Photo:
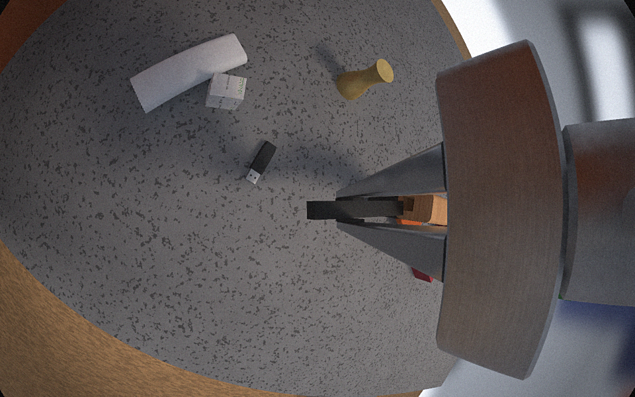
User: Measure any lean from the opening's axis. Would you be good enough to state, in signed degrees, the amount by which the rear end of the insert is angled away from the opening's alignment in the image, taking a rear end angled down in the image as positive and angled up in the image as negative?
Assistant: +9°

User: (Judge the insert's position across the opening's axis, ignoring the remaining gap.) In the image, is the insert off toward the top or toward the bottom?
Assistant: Bottom

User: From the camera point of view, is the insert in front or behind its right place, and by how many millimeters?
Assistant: Behind, 6.5 mm

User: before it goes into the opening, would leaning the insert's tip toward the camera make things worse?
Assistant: yes

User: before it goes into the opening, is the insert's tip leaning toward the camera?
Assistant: yes

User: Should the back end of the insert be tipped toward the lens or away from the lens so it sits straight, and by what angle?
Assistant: Toward the lens, 5°
